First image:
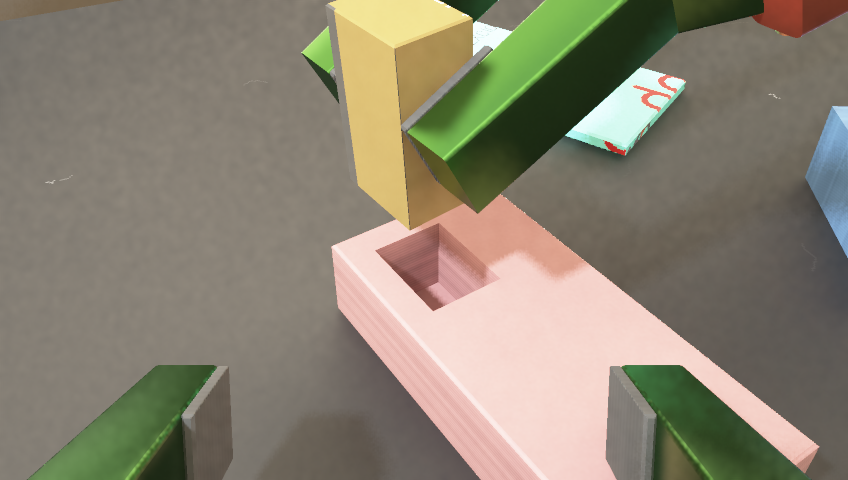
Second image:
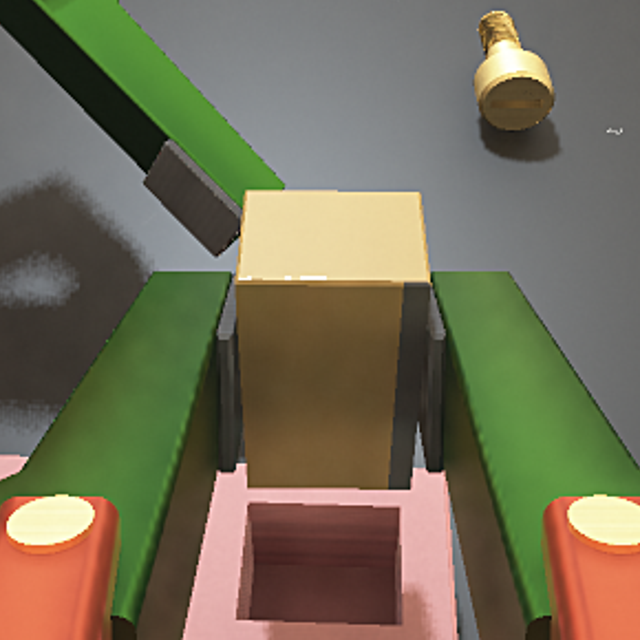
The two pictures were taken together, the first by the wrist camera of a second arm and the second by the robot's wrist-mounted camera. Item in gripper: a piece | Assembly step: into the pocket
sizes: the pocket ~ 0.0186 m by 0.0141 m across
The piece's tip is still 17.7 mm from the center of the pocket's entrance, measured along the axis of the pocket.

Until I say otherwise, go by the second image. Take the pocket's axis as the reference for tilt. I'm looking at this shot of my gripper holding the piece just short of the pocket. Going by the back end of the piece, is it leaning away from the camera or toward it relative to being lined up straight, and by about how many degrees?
Away from the camera, 2.9°

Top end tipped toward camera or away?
away

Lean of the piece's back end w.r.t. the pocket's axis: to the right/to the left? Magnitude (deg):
right, 0.7 deg

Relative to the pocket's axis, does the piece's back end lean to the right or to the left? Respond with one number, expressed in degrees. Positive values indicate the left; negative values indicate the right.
-0.7

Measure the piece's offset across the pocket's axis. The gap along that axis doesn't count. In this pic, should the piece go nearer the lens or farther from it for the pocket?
Nearer

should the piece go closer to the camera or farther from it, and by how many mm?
closer to the camera, 4.4 mm

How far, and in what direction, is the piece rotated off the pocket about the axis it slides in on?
1.9 degrees counterclockwise

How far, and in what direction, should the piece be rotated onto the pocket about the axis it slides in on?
1.9 degrees clockwise
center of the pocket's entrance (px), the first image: [436, 264]
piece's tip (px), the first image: [411, 189]
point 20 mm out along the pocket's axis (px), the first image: [436, 170]
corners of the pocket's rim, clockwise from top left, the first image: [374, 250], [438, 222], [500, 278], [433, 311]
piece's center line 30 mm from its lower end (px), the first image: [396, 11]
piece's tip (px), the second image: [329, 439]
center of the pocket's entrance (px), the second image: [321, 560]
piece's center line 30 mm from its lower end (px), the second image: [332, 235]
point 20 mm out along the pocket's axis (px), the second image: [320, 464]
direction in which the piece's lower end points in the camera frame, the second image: [-0.01, 0.81, 0.58]
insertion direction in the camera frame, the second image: [0.00, 0.78, 0.62]
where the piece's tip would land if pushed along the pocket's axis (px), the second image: [329, 524]
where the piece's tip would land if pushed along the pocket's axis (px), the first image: [412, 271]

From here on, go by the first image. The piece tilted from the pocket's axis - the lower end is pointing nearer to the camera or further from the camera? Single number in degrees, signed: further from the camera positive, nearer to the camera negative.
1.1

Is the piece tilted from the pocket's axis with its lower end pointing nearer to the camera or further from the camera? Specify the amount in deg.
further, 1.1 deg
